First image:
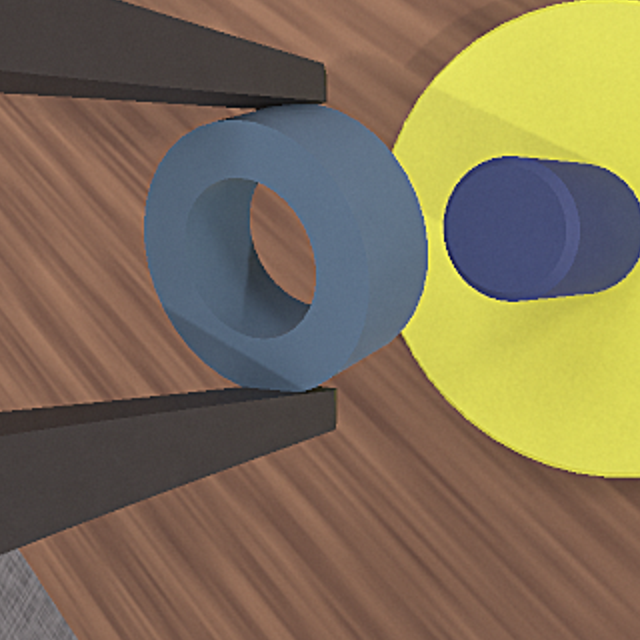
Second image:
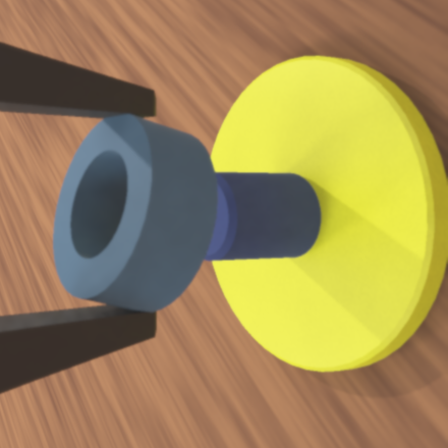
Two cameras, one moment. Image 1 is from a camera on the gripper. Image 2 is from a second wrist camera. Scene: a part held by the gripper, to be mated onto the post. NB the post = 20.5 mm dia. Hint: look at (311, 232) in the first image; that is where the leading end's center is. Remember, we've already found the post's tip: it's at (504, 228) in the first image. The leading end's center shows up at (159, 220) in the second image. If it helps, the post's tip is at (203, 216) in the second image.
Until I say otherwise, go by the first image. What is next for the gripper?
Swing the part's rear end 14 degrees toward the top of the picture, pivoting on its leading end. Move the part 1.68 cm to the near side. Then slide it straight on.
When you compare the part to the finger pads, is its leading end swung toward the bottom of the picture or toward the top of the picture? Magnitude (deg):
Up, 14 degrees
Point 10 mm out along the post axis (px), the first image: (469, 228)
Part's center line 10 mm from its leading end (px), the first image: (266, 250)
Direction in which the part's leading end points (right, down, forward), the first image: [0.67, -0.19, 0.72]
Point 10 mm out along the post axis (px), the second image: (166, 216)
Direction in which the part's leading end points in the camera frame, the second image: [0.89, 0.26, 0.38]
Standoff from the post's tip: 2.25 cm
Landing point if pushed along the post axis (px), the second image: (252, 219)
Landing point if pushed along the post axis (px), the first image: (399, 231)
